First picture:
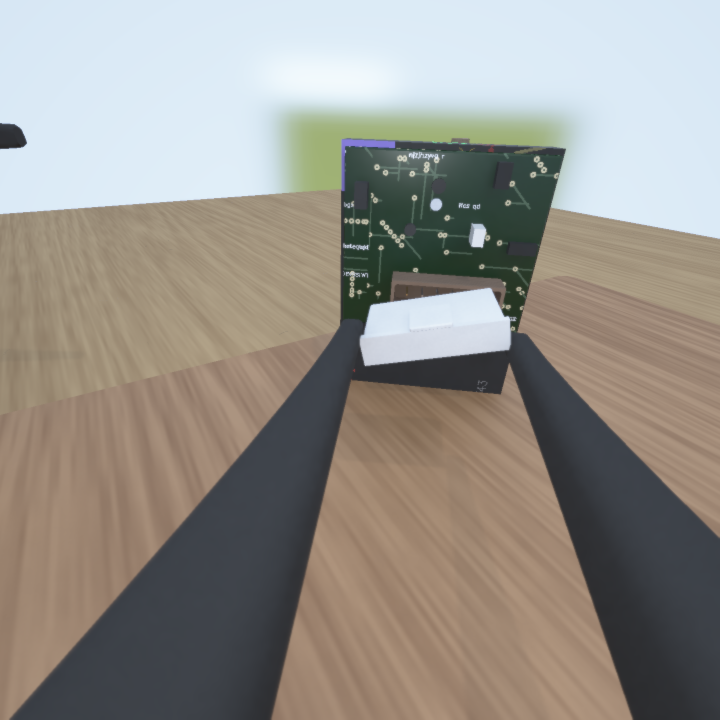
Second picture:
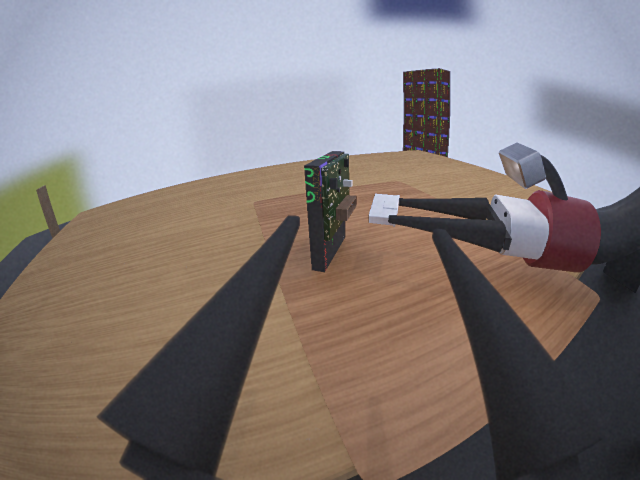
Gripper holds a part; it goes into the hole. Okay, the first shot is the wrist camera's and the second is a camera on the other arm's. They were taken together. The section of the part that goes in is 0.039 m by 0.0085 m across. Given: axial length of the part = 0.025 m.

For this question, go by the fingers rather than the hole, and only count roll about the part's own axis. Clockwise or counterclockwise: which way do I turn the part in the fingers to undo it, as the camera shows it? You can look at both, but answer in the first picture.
clockwise
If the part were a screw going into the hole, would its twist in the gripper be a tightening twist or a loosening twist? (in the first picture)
It would be a loosening twist of 14 degrees.
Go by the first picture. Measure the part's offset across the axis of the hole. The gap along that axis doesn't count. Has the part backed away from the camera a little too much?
No
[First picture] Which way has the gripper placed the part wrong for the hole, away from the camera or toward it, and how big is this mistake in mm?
Toward the camera, 7 mm.
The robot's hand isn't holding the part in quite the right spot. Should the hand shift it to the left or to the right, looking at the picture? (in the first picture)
It should shift it to the right.
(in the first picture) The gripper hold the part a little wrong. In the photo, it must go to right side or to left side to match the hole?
Right side
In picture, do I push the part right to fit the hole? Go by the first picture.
Yes
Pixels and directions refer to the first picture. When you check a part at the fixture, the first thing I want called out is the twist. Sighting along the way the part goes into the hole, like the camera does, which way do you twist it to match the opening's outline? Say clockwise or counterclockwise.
clockwise
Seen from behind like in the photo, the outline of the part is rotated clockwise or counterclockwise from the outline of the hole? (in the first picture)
counterclockwise
